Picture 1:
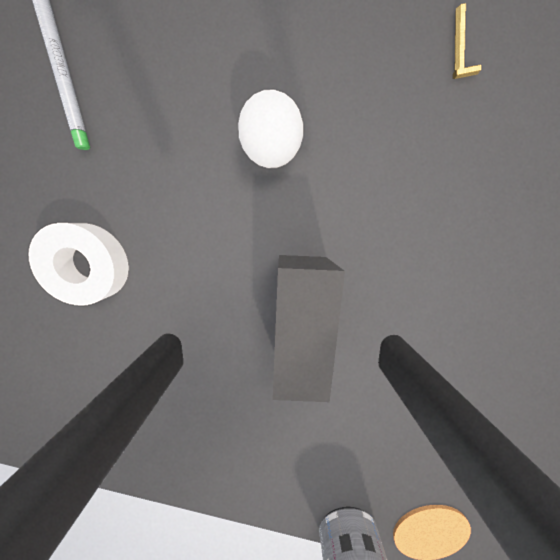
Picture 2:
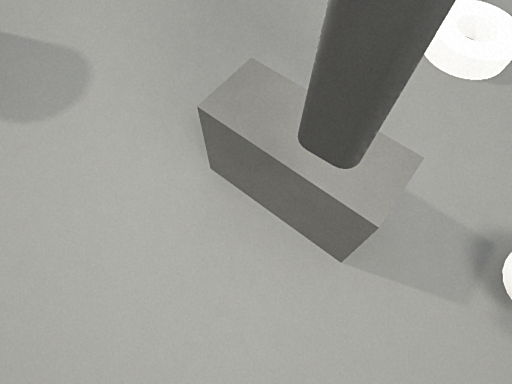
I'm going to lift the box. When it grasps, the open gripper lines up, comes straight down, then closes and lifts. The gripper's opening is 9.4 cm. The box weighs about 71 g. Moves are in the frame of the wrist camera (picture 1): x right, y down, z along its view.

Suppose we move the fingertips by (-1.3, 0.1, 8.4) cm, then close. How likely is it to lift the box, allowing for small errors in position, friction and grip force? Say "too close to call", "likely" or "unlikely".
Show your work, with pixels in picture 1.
Open fingertips: (211, 321) and (320, 321)
Their height above the table: 2.9 cm
Way in: a finger hits the box at (328, 349).
Answer: unlikely
